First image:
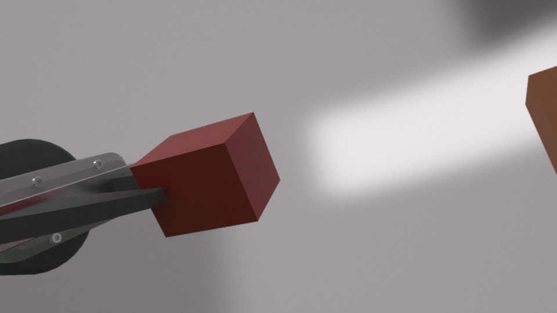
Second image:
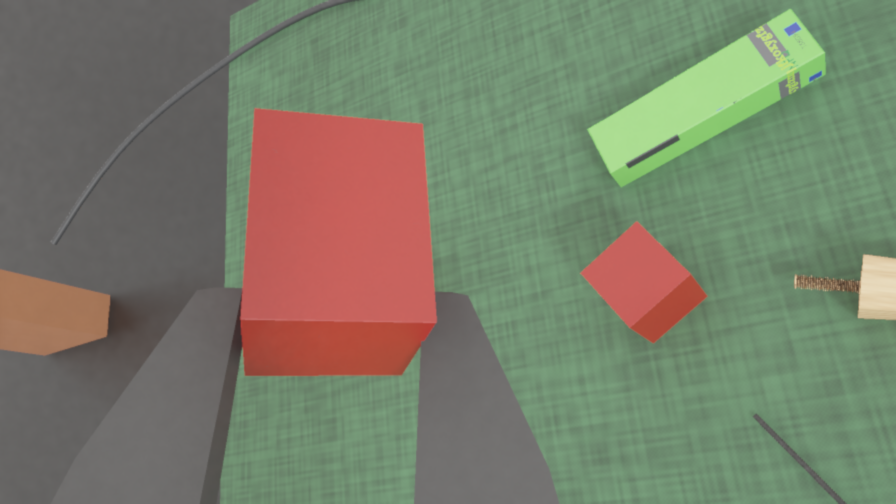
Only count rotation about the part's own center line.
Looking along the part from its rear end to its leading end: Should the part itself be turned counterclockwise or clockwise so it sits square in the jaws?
counterclockwise

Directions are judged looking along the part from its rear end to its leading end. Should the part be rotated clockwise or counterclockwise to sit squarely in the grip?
counterclockwise
